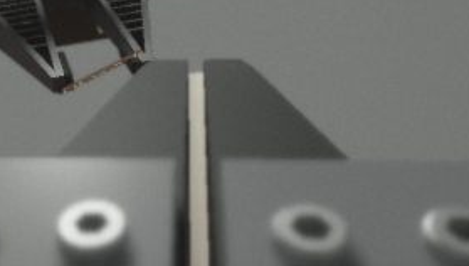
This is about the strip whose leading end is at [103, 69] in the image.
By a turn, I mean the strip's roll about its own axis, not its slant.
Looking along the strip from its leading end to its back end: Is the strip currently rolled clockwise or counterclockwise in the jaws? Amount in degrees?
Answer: Counterclockwise, 17°
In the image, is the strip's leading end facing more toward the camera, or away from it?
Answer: Toward
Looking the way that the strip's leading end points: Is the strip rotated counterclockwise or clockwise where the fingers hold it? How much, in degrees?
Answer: Clockwise, 17°
